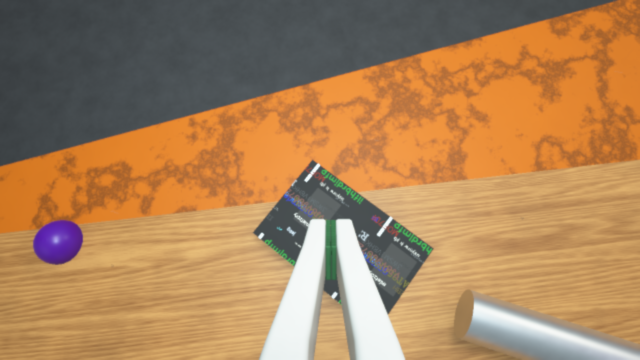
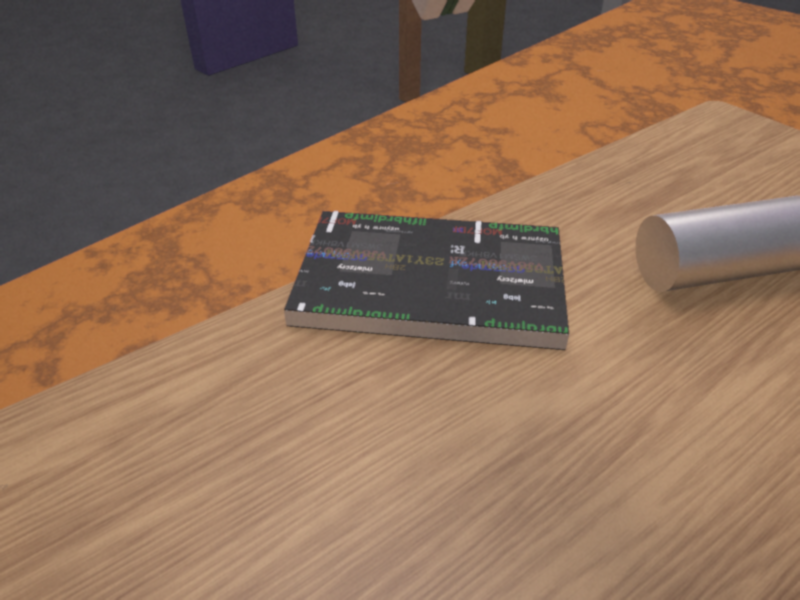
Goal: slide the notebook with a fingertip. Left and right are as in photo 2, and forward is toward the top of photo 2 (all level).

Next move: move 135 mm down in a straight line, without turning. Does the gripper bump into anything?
Yes.
